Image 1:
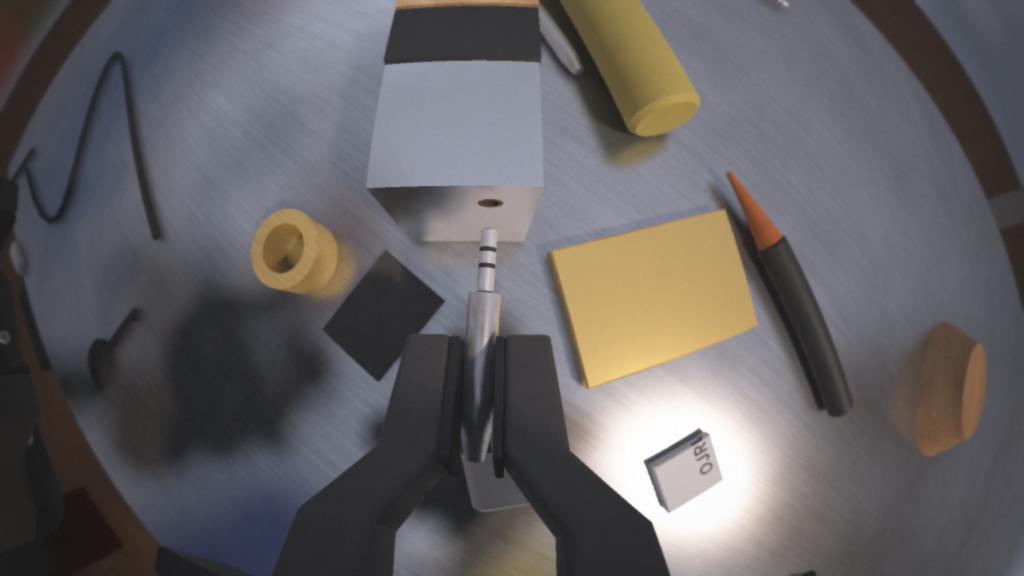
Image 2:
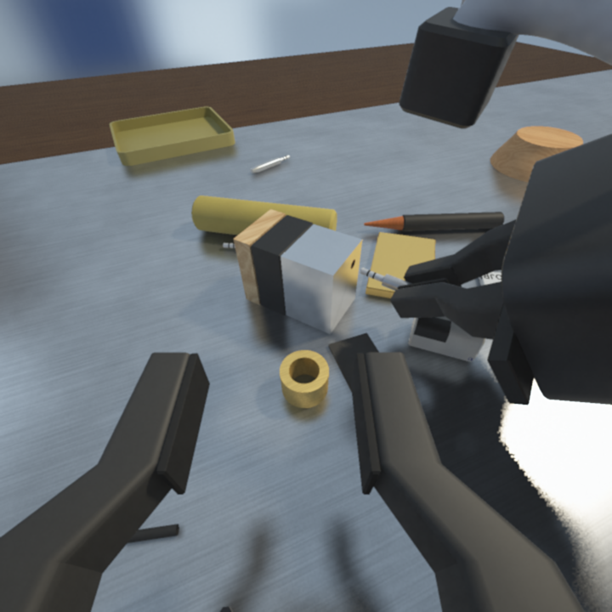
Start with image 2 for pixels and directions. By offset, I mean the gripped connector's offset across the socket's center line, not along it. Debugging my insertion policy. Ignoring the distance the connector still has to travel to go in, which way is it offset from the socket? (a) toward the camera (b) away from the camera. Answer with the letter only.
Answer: b
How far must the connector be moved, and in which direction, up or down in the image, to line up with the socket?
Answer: 1.7 mm up
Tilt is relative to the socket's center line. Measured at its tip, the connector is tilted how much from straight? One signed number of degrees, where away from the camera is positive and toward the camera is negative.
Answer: +3°
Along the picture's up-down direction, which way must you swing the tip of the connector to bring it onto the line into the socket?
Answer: Downward
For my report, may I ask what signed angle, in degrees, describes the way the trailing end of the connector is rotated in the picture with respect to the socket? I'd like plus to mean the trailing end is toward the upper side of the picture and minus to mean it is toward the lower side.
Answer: -2°
